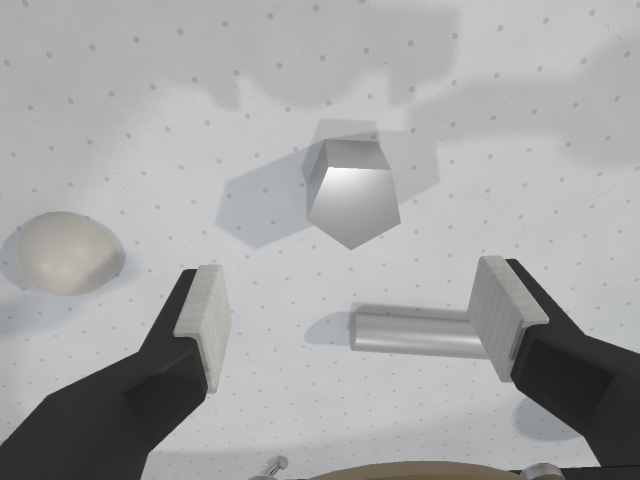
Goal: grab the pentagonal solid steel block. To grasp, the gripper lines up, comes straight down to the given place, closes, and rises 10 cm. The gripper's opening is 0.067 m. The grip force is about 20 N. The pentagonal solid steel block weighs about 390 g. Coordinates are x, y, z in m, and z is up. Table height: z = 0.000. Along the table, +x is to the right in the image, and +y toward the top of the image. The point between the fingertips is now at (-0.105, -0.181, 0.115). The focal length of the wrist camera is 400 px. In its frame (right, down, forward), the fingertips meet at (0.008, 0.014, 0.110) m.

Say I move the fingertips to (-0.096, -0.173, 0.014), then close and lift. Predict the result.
It's held firmly, and lifts cleanly.

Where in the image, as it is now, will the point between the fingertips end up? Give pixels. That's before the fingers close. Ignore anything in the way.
(351, 143)
